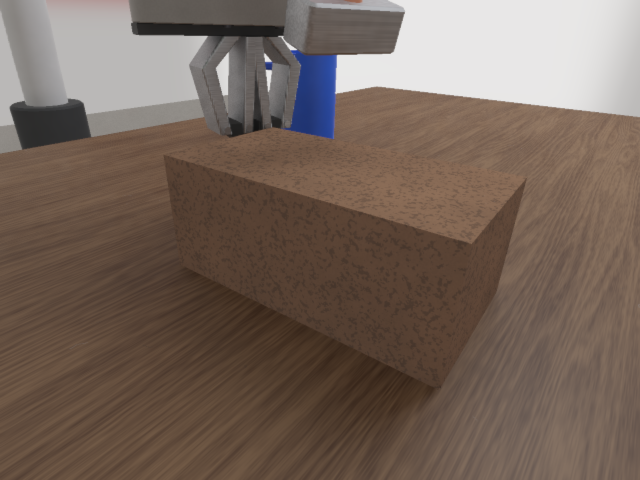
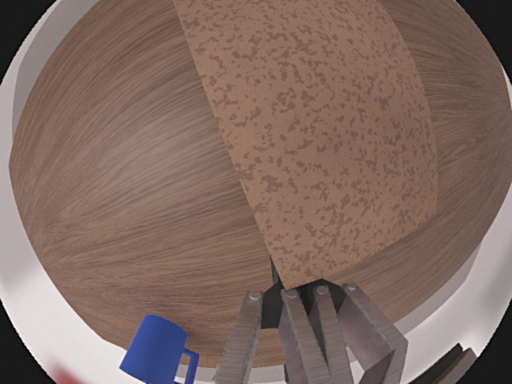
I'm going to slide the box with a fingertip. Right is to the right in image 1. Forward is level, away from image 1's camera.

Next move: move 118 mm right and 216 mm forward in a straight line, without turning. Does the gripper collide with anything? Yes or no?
No
